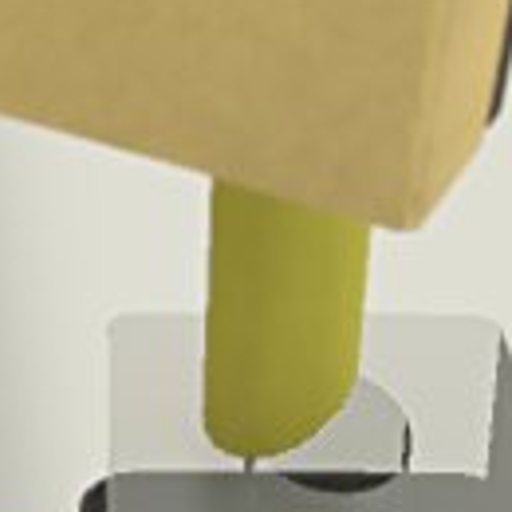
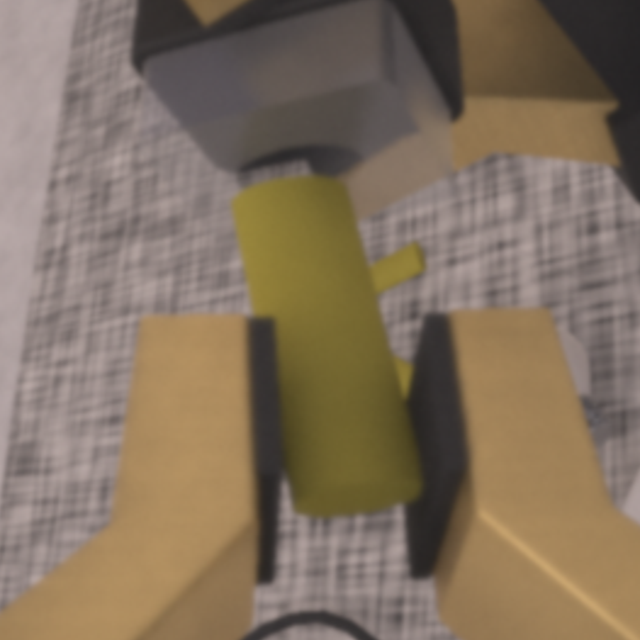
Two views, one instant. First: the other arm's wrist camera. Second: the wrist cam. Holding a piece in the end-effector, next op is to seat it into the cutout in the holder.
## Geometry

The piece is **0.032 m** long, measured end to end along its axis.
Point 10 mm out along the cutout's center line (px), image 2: [297, 262]
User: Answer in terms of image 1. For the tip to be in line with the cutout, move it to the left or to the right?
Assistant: Right
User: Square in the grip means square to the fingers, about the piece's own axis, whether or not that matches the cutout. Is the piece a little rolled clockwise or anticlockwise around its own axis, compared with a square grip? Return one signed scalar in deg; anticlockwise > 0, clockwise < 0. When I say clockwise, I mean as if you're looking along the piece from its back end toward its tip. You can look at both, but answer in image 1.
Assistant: -1.3
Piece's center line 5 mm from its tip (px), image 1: [287, 297]
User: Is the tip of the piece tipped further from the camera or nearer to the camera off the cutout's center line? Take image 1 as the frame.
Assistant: Further
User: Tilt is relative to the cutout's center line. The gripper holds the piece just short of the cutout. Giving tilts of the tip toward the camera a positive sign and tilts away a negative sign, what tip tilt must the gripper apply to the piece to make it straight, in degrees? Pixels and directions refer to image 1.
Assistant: +12.6°
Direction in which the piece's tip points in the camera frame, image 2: [-0.15, -0.82, 0.55]
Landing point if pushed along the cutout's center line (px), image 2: [290, 186]
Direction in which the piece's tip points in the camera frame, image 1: [0.01, 0.73, 0.69]
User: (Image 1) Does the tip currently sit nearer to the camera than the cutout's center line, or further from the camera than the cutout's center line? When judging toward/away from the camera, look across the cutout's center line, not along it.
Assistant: Further
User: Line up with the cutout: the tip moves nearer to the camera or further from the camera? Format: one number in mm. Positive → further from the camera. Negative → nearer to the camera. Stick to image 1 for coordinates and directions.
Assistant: -2
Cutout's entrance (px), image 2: [299, 171]
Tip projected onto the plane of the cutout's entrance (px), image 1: [280, 408]
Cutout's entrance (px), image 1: [328, 426]
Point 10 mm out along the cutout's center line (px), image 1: [340, 224]
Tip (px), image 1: [281, 384]
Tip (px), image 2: [289, 197]
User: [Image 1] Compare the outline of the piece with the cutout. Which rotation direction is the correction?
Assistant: Counterclockwise
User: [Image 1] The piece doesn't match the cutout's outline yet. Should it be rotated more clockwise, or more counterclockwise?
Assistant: It should be rotated more counterclockwise.
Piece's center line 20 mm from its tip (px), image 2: [332, 376]
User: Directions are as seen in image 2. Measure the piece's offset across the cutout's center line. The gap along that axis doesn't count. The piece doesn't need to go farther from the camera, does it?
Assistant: No, it doesn't.
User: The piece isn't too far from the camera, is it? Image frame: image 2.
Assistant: Yes, it is.
